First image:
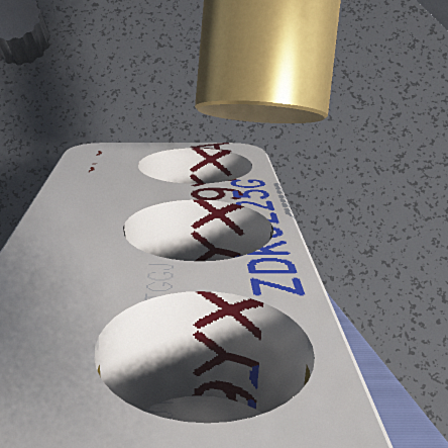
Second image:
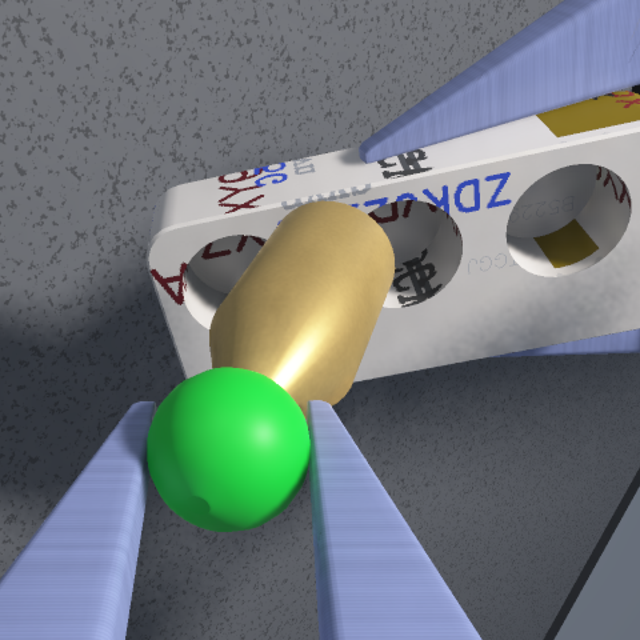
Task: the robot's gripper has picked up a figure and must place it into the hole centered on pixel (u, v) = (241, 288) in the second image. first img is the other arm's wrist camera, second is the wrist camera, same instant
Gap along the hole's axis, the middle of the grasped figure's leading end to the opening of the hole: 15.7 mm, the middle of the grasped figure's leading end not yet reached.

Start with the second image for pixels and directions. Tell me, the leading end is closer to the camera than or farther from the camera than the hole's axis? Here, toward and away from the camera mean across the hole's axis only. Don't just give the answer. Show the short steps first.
The second image: leading end at (331, 260), hole at (241, 288)
The first image: leading end at (260, 114), hole at (195, 164)
Let g be the gap along the axis, d the offset away from the second image's camera, and s the offset to the right in the second image
s ≈ 18.7 mm
In the second image it looks -4.9 mm out along the axis: 0.52 g + 0.85 d - 0.09 s = -4.9
In the first image it looks 9.0 mm out along the axis: 0.95 g + 0.02 d - 0.3 s = 9.0
Solving: g = 15.7 mm, d = -13.4 mm
Final answer: Closer
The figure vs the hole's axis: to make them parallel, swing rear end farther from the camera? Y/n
Yes
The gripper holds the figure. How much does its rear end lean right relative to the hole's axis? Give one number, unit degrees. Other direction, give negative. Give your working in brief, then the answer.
Leading end at (331, 260)
50 mm back along its center line: (242, 423)
If it were straight, that would be at (372, 438)
The difference has a component of 127.0 px left
At about 7.29 px/mm, that's 127.0 / 7.29 = 17.4 mm
Its rear end leans asin(17.4 / 50) = 20° that way, so its leading end points right
Final answer: -20
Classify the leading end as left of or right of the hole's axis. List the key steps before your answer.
Leading end at (331, 260), hole at (241, 288)
Gap along the axis ≈ 15.7 mm
Pushed straight in, it lands at (323, 222)
Its miss has a component of 88.9 px right
Scale that way ≈ 4.74 px/mm
Offset = 88.9 / 4.74 = 18.8 mm
Final answer: Right
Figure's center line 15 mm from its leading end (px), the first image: (268, 29)
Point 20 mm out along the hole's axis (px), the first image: (195, 72)
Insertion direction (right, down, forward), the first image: [0.00, 0.89, 0.46]
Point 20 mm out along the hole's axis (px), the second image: (243, 341)
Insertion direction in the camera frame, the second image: [-0.04, -0.59, 0.80]
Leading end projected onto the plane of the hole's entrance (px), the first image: (255, 195)
